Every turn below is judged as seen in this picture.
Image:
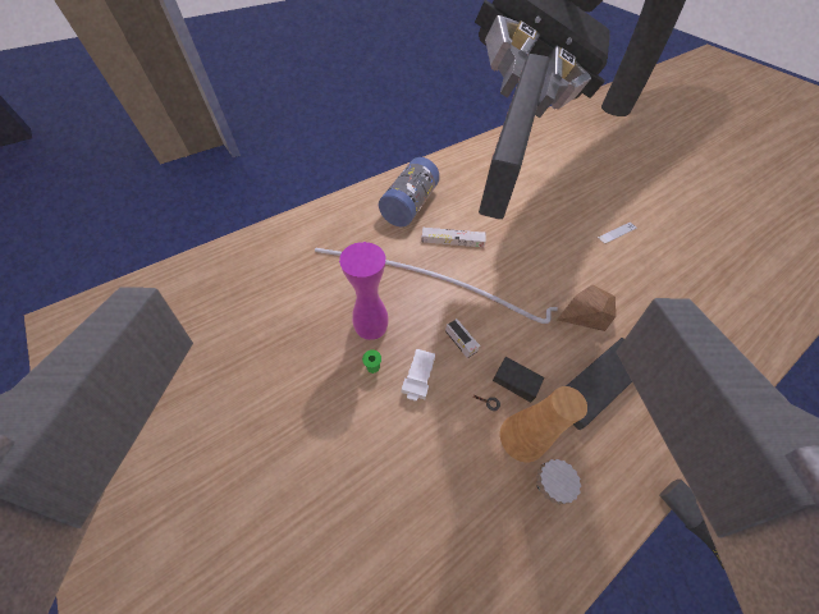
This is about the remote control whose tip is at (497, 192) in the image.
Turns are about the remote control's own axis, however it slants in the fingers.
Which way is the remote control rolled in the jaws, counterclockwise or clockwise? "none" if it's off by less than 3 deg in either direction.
counterclockwise
